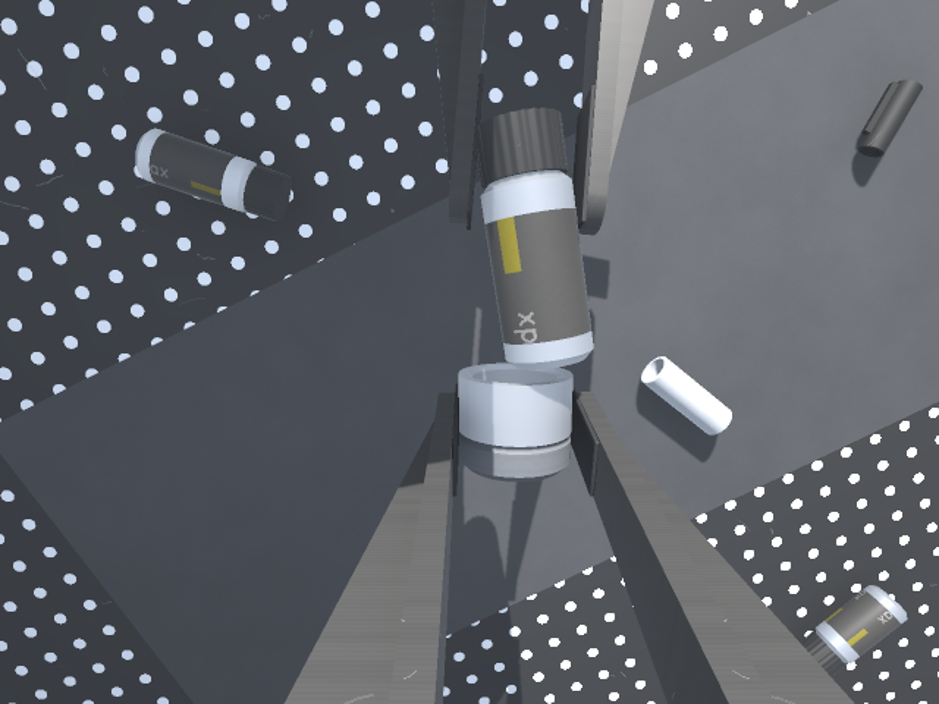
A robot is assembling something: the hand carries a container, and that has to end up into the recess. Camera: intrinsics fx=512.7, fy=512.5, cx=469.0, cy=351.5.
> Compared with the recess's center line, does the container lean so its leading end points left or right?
Right
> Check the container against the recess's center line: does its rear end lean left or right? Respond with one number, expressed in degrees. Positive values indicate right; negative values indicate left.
-9.3
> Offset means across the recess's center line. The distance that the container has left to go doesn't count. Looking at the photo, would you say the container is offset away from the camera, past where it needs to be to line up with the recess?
No
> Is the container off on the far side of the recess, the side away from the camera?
No
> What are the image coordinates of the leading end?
[550, 361]
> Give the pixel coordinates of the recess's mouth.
[515, 373]
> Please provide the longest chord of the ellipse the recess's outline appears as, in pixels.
87
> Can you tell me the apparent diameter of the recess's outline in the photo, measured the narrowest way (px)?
17
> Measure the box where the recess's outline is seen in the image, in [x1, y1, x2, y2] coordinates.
[472, 365, 559, 382]
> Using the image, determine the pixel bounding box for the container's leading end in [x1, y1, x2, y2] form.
[515, 353, 585, 369]
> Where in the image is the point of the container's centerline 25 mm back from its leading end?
[535, 254]
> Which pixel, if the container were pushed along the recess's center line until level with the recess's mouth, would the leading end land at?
[549, 381]
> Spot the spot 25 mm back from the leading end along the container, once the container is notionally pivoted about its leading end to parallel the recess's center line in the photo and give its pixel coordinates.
[553, 253]
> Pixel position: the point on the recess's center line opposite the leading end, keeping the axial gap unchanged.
[515, 354]
